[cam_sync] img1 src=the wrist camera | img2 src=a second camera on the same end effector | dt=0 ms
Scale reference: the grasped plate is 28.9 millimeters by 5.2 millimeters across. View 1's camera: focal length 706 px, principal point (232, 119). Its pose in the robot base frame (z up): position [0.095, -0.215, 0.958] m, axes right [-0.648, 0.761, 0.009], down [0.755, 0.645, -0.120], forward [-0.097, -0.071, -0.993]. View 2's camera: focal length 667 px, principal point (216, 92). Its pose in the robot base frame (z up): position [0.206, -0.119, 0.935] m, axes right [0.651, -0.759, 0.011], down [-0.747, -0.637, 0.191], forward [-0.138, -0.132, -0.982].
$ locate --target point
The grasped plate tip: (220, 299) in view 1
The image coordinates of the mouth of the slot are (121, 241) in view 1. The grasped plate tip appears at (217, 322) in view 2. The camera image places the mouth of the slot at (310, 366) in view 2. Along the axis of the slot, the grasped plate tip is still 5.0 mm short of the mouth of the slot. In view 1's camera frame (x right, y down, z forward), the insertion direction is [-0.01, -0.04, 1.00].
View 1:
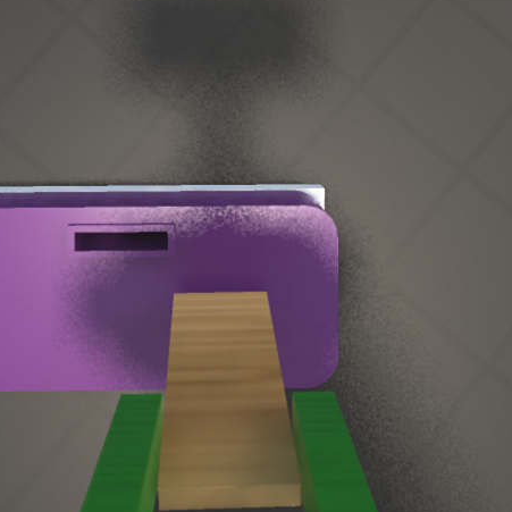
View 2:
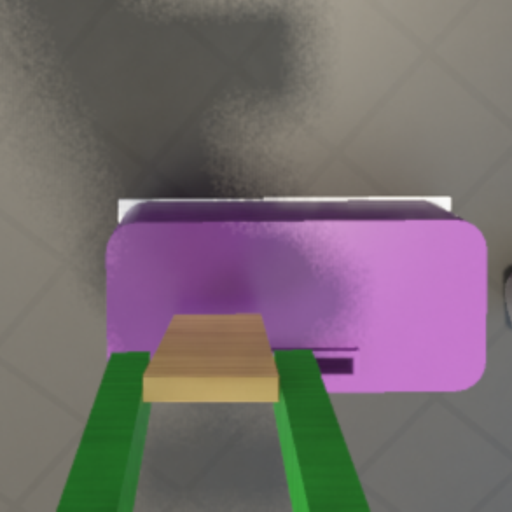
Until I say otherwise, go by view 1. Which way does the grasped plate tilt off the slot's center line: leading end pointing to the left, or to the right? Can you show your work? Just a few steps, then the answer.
Leading end at (220, 299)
50 mm back along its center line: (225, 398)
If it were straight, that would be at (218, 359)
The difference has a component of 6.2 px to the right
At about 4.1 px/mm, that's 6.2 / 4.1 = 1.5 mm
Its back end leans asin(1.5 / 50) = 2° that way, so its leading end points to the left
Final answer: left
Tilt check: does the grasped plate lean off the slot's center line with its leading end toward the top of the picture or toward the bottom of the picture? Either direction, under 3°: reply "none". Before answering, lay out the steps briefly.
Leading end at (220, 299)
50 mm back along its center line: (225, 398)
If it were straight, that would be at (218, 359)
The difference has a component of 40.9 px toward the bottom of the picture
At about 4.05 px/mm, that's 40.9 / 4.05 = 10.1 mm
Its back end leans asin(10.1 / 50) = 12° that way, so its leading end points toward the top of the picture
Final answer: up
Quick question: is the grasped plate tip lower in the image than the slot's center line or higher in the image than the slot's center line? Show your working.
Leading end at (220, 299), slot at (121, 241)
Gap along the axis ≈ 5.0 mm
Pushed straight in, it lands at (220, 295)
Its miss has a component of 53.9 px toward the bottom of the picture
Scale that way ≈ 3.1 px/mm
Offset = 53.9 / 3.1 = 17.4 mm
Final answer: lower
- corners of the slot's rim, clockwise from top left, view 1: (74, 232), (167, 231), (167, 250), (74, 251)
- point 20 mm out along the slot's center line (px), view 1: (110, 255)
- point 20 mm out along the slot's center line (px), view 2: (319, 394)
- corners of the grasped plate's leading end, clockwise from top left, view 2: (174, 314), (261, 313), (261, 330), (174, 330)
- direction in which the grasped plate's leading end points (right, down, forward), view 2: [0.02, 0.17, 0.99]
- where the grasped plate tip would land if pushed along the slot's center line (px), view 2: (217, 316)
